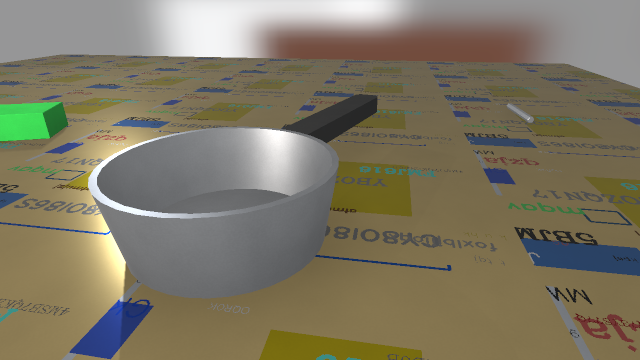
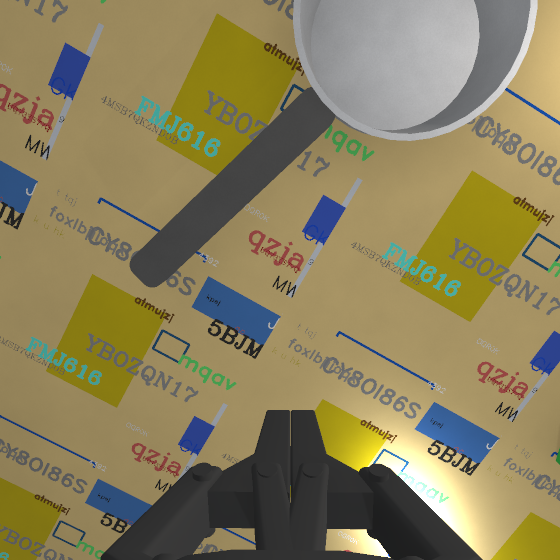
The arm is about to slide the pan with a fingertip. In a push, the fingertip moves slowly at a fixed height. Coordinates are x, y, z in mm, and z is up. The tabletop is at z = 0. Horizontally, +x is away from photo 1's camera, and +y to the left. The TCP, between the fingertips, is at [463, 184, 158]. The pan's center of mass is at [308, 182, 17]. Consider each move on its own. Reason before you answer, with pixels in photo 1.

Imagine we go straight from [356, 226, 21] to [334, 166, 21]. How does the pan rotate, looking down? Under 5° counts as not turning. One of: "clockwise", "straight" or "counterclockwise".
Center of mass: [242, 196]
Path: [190, 159] to [275, 172]
Looking along the push, its line passes 30 mm left of the center of mass.
Pushing on the left turns it clockwise.
Answer: clockwise

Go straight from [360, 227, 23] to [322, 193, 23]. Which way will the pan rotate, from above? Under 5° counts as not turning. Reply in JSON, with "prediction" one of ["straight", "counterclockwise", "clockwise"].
Center of mass: [242, 196]
Path: [190, 154] to [227, 176]
Looking along the push, its line passes 2 mm left of the center of mass.
That leaves almost no lever to turn it.
Answer: {"prediction": "straight"}
